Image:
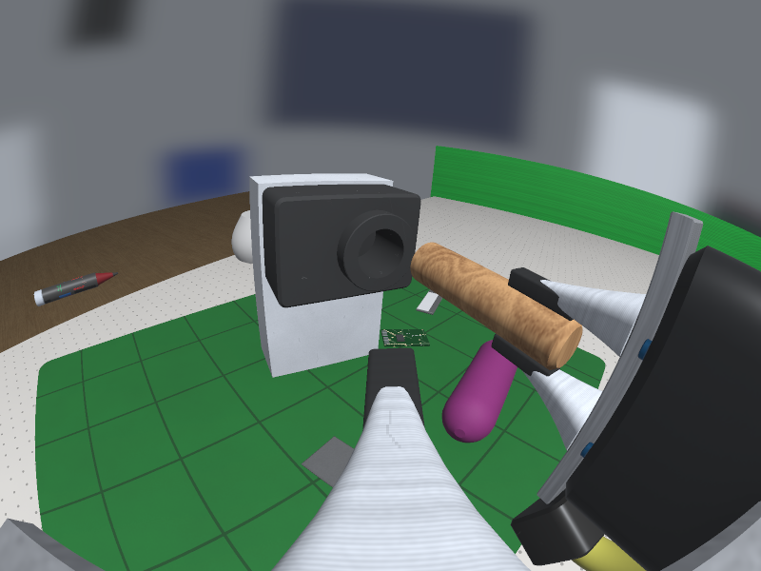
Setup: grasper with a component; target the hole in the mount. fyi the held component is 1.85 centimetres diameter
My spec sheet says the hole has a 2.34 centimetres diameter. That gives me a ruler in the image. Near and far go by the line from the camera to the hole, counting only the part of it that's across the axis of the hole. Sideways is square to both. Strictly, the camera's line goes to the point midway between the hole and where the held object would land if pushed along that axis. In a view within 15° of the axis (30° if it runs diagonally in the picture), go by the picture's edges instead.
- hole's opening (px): [381, 254]
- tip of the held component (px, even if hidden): [424, 260]
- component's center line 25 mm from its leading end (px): [464, 283]
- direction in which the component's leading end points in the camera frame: [-0.51, -0.40, 0.76]
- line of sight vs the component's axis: 45°
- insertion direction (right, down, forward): [-0.48, -0.40, 0.78]
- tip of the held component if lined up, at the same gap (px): [397, 264]
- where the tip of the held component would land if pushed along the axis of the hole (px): [408, 251]
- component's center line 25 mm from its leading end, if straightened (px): [462, 283]
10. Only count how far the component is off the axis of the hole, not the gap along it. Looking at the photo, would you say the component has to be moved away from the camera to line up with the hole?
No
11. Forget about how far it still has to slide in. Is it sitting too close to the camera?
No
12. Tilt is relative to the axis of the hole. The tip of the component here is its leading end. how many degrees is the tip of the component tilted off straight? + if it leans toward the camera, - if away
+2°
